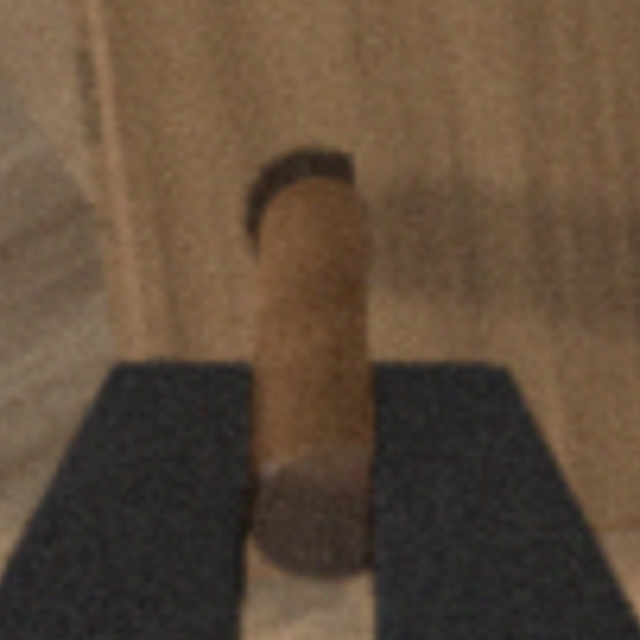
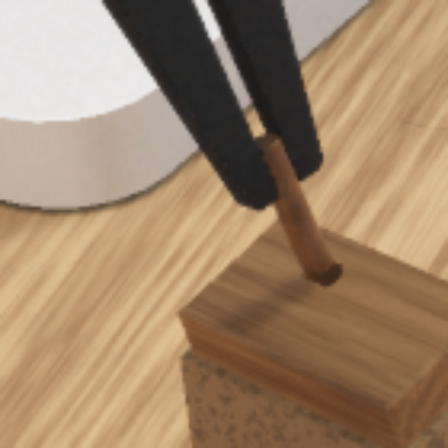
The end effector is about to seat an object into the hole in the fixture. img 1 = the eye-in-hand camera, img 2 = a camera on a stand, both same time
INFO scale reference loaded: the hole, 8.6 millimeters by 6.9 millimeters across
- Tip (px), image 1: (324, 234)
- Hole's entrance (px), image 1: (317, 218)
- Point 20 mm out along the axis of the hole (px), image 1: (332, 290)
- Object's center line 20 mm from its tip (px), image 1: (325, 392)
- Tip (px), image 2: (317, 267)
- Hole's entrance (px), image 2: (322, 274)
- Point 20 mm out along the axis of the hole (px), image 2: (298, 205)
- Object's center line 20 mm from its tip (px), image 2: (283, 190)
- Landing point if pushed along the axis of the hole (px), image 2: (319, 273)
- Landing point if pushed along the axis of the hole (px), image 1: (322, 227)
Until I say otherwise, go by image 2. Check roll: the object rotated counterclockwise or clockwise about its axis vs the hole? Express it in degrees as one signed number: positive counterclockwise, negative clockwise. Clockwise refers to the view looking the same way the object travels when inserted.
-7
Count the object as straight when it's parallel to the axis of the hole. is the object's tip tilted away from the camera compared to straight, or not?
no
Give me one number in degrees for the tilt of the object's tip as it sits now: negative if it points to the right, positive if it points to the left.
-4°
